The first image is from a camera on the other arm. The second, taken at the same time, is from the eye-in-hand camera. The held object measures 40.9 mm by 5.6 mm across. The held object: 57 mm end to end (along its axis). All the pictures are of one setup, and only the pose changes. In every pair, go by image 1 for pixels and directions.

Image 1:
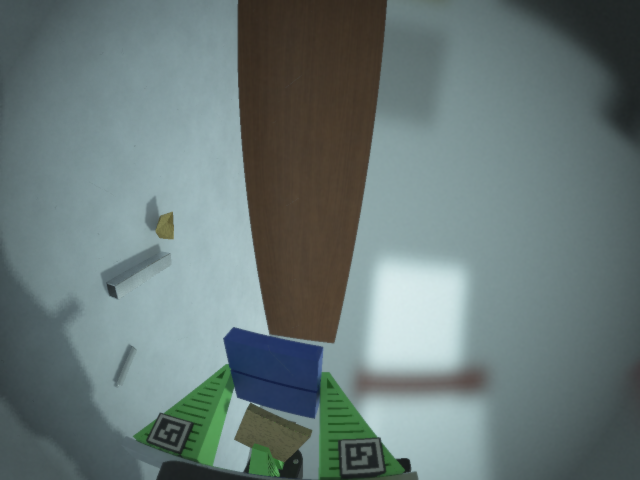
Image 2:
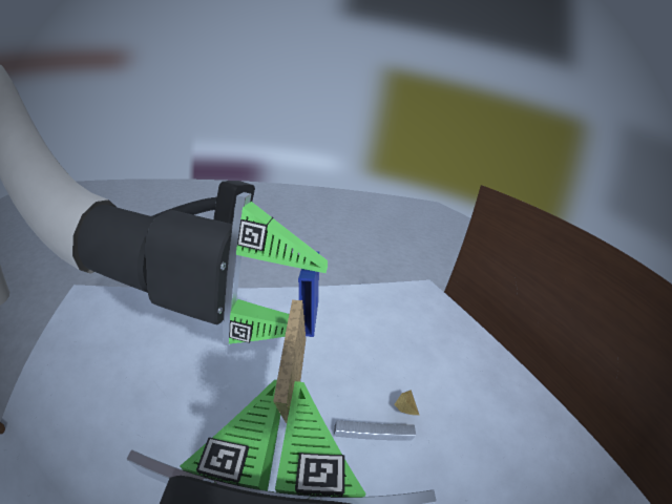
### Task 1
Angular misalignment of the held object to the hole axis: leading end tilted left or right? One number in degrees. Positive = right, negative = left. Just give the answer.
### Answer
18.0

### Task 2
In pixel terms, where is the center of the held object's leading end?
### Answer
(279,420)

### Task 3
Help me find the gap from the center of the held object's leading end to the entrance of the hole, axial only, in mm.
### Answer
15.5 mm

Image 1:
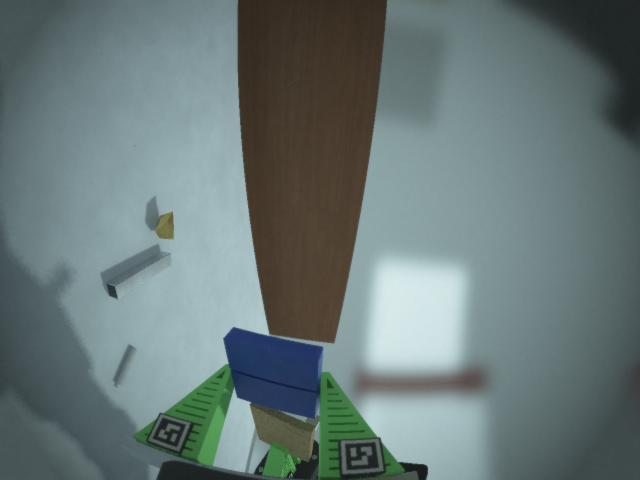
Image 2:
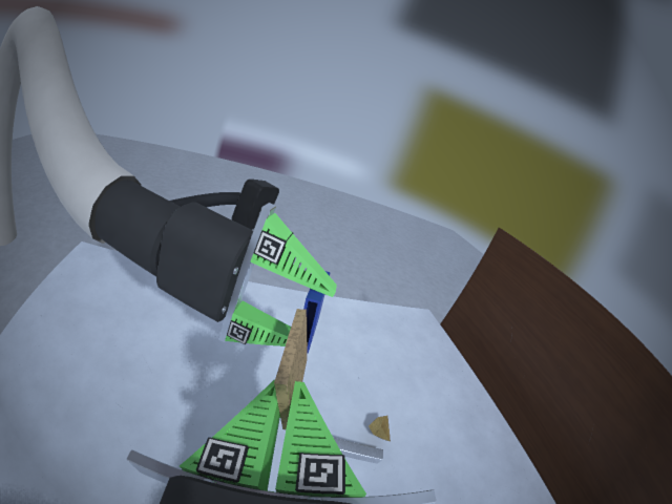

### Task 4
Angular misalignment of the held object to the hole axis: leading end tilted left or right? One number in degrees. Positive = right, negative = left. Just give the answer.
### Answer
0.3

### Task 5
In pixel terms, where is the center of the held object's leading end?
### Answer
(281,415)

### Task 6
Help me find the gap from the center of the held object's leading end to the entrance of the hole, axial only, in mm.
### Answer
11.8 mm

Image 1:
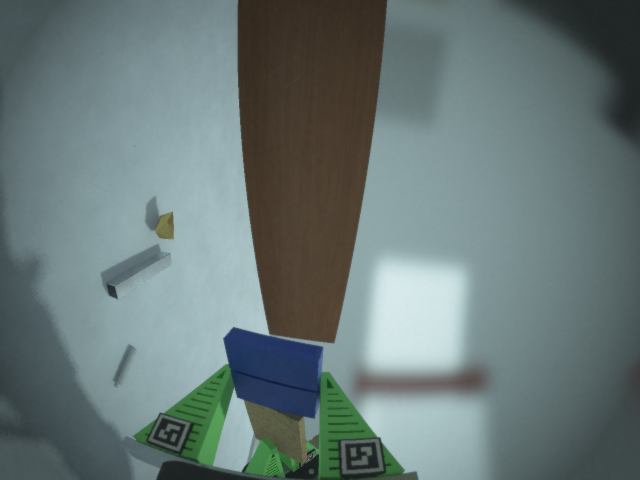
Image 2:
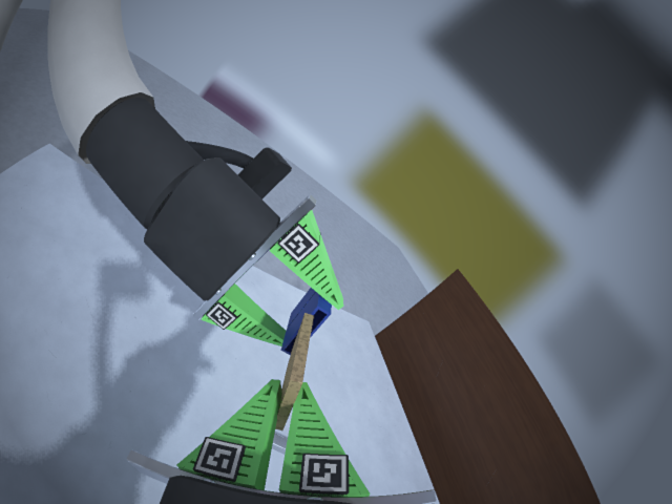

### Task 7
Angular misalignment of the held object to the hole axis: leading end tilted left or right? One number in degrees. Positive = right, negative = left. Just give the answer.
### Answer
-1.9

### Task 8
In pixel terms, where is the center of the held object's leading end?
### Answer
(270,403)

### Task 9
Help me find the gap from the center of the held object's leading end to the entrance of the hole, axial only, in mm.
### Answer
2.5 mm

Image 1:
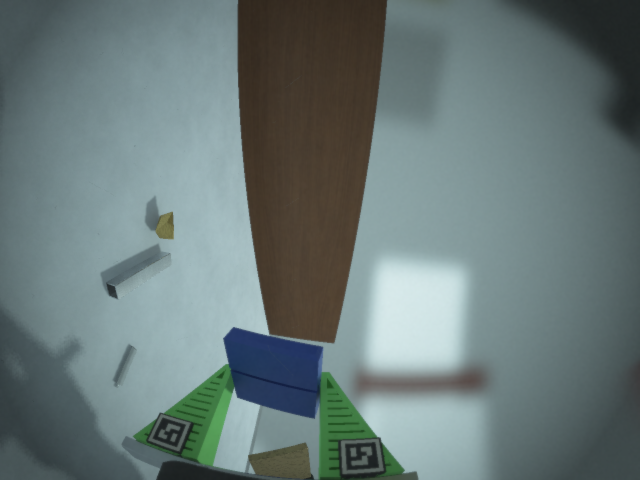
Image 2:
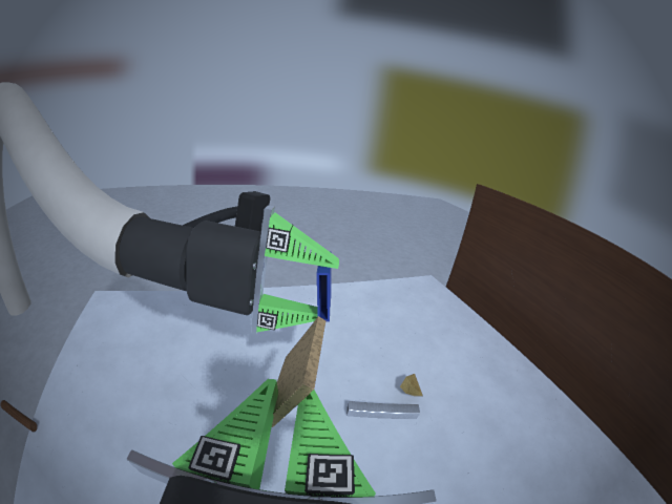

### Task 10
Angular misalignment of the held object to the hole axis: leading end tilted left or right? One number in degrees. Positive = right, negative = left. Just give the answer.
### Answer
-2.5

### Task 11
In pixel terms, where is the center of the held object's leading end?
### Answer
(277,452)

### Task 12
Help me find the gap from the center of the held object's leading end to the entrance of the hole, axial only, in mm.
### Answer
51.6 mm

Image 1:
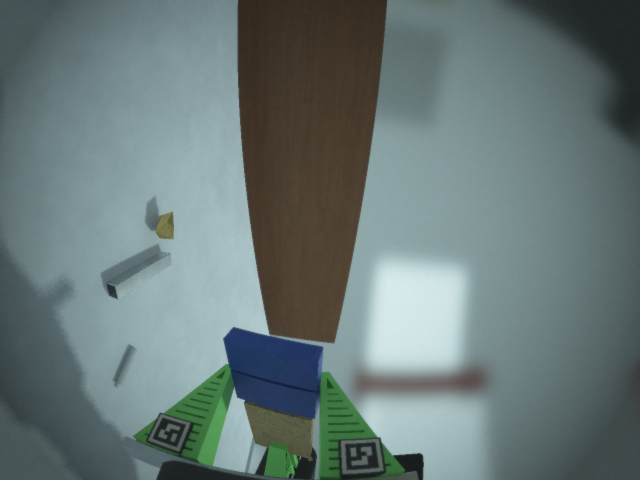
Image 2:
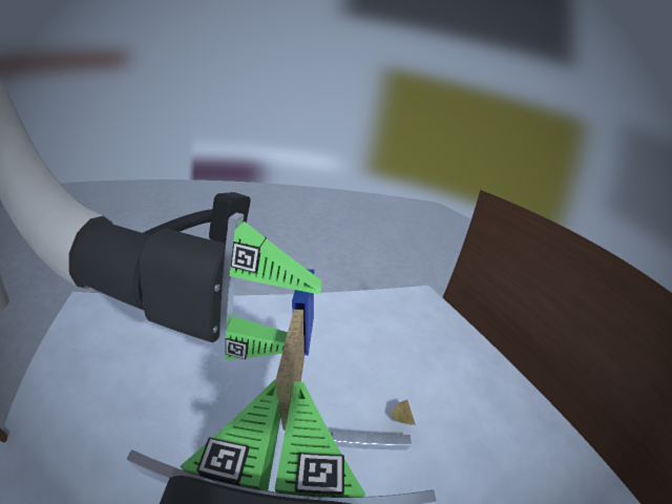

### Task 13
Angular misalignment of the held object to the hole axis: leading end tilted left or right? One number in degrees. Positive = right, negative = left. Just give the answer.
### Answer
0.0

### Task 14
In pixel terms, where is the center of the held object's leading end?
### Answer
(277,408)

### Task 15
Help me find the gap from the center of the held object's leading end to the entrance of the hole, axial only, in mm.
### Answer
6.4 mm

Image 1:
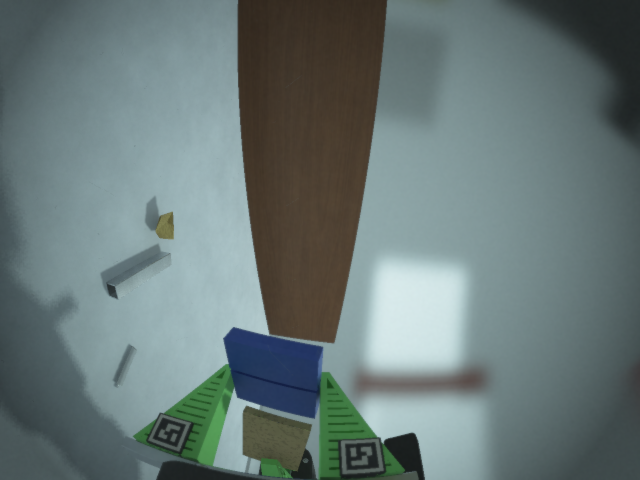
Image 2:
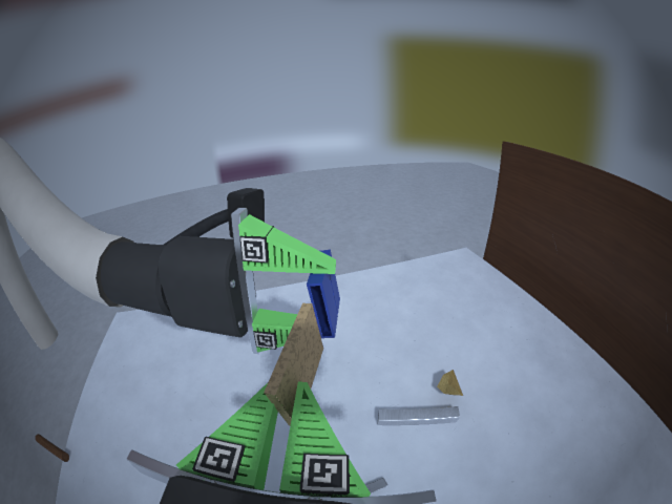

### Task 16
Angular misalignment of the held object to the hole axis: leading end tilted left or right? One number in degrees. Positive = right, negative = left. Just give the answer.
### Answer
9.5

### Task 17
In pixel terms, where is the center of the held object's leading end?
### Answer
(277,418)

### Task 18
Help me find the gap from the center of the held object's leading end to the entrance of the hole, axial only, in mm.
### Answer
13.6 mm
